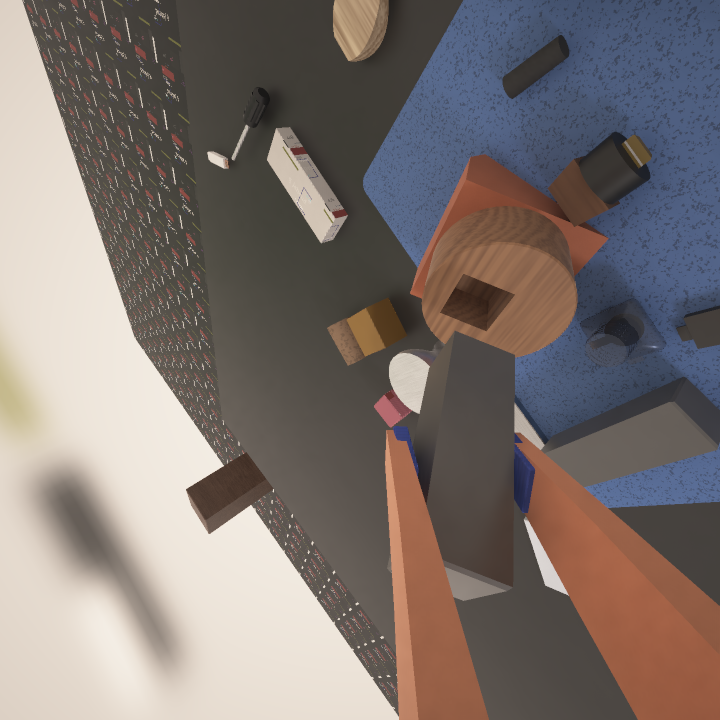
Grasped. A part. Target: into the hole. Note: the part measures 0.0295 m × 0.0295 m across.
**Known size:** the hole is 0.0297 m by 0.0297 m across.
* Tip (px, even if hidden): (469, 360)
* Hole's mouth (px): (475, 304)
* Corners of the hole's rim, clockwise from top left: (463, 273), (515, 294), (486, 331), (439, 312)
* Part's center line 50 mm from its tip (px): (459, 450)
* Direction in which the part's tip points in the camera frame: [0.27, -0.71, 0.64]
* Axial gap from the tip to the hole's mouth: 43.9 mm
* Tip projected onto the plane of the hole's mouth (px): (475, 304)
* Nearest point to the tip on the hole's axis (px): (469, 360)

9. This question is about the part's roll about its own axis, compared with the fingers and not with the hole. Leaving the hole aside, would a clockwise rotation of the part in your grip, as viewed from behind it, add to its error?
Yes

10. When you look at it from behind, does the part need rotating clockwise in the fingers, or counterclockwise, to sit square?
counterclockwise

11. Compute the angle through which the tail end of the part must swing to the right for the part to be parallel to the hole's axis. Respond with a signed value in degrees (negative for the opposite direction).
0

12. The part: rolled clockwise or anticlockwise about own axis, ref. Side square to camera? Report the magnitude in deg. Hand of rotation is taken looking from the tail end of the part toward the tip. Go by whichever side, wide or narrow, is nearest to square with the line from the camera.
Clockwise, 23°
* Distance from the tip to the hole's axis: 0.1 mm
